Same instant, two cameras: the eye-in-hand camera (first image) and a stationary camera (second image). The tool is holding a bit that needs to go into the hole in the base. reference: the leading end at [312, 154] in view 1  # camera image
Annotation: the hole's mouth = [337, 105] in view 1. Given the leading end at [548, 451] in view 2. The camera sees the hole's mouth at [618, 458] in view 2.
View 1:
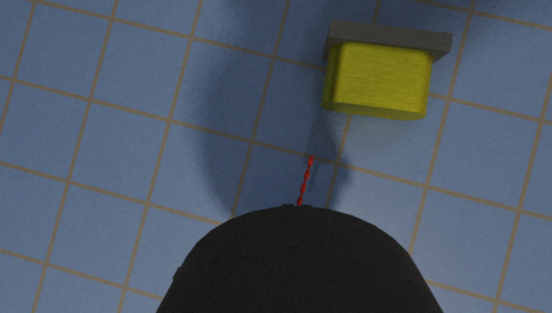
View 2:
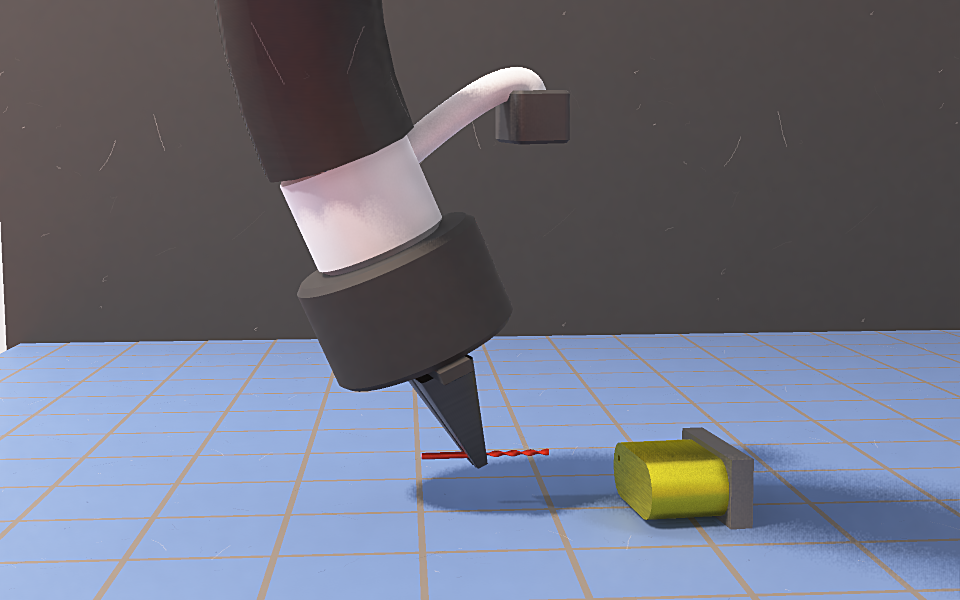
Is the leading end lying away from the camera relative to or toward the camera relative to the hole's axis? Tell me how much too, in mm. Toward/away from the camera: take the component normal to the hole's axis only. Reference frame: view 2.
Away, 9.4 mm
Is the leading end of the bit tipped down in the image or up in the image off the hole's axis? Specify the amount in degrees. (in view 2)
Down, 1°
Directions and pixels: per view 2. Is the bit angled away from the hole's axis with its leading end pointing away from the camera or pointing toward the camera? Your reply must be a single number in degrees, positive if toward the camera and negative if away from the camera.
+7
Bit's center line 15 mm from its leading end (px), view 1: [305, 180]
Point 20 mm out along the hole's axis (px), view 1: [332, 140]
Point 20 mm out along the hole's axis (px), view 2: [575, 460]
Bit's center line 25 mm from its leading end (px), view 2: [493, 453]
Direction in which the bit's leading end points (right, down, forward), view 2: [1.00, -0.03, 0.04]
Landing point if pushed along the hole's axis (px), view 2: [612, 449]
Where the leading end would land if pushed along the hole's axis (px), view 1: [320, 102]
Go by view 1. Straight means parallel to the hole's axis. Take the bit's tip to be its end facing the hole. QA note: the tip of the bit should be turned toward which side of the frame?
Left
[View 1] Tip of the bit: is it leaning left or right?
Right.
